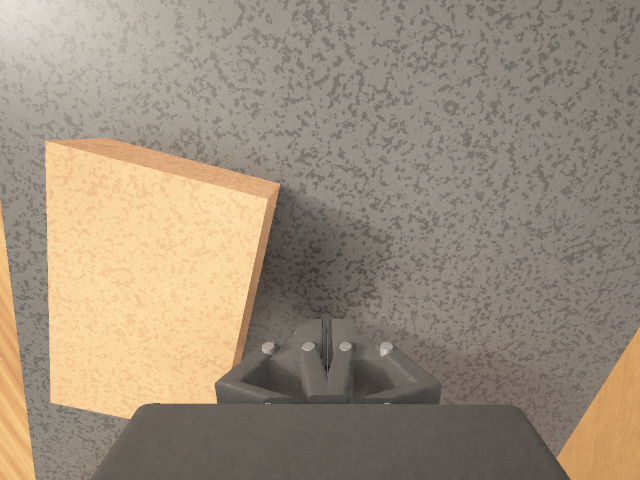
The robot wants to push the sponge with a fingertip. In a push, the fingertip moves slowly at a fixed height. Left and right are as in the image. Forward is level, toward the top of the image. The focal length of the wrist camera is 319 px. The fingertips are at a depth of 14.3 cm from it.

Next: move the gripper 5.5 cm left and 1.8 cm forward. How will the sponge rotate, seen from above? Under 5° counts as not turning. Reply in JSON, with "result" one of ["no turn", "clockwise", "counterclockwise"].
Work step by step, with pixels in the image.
The push goes from (327, 338) to (200, 302).
In the image, it goes mostly left.
The center of mass is at (164, 293). Projected to the push's height, it's at (167, 290).
The push's line passes through the center of mass.
Pushing left, through the center of mass, slides it with almost no turn.
Answer: {"result": "no turn"}

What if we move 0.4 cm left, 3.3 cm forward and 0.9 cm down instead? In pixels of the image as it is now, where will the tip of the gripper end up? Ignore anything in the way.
(319, 263)

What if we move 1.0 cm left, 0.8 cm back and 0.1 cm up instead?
(304, 354)

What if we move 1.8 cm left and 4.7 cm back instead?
(290, 417)

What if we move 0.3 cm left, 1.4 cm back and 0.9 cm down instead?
(320, 350)

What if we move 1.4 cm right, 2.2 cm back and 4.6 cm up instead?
(367, 479)
